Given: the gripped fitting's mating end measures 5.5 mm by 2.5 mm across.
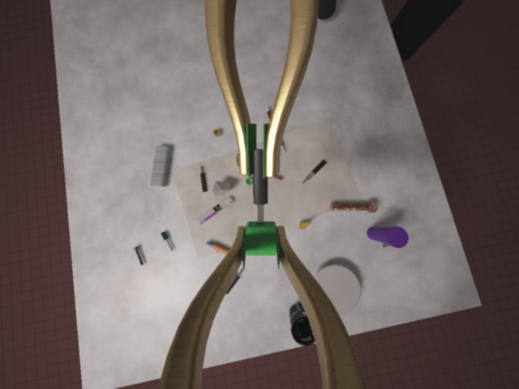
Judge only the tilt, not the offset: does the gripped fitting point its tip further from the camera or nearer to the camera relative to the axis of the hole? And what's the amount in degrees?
0°

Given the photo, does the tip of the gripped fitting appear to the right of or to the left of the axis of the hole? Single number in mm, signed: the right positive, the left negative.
0.1

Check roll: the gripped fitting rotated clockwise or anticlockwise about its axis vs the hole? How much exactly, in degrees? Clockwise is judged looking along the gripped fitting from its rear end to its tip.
Unclear from this view: probably between 60° clockwise and 11° anticlockwise. I'd look again from closer, or from another side.

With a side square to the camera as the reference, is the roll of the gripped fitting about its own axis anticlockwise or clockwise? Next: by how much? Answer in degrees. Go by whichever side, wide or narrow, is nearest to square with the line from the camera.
Unclear from this view: somewhere between 32° clockwise and 39° anticlockwise. I'd look again from closer, or from another side.

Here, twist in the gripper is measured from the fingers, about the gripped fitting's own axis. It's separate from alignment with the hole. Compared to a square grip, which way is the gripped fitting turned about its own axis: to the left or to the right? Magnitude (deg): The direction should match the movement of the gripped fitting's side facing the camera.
Unclear from this view: probably between 12° left and 59° right. I'd look again from closer, or from another side.
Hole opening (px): (260,223)
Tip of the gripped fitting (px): (260,221)
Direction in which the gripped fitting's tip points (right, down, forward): [0.00, 0.93, 0.36]
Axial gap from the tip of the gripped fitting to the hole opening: 2.5 mm
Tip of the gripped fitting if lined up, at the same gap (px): (260,221)
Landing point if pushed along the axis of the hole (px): (260,223)
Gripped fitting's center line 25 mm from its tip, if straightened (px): (260,194)
